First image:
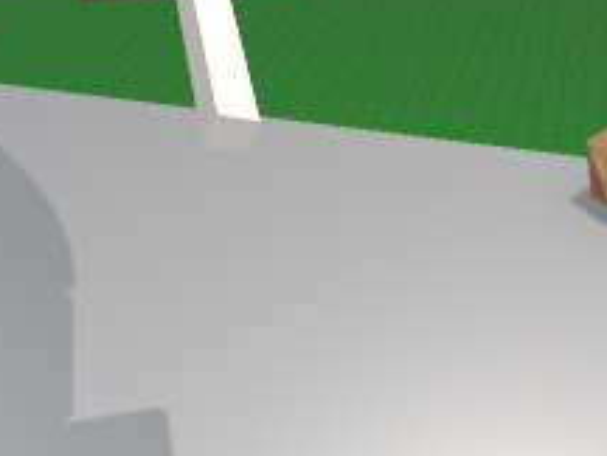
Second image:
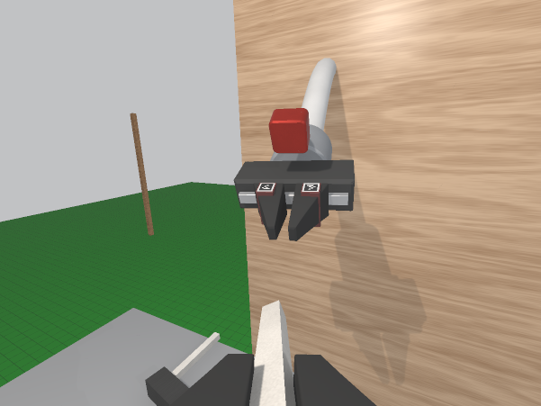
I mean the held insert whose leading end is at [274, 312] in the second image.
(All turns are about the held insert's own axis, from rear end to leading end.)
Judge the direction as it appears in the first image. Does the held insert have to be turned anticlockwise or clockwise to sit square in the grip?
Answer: Anticlockwise

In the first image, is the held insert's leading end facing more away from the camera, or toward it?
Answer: Toward

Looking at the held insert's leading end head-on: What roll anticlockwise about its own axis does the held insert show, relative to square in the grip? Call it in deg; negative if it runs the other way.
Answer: -22.3
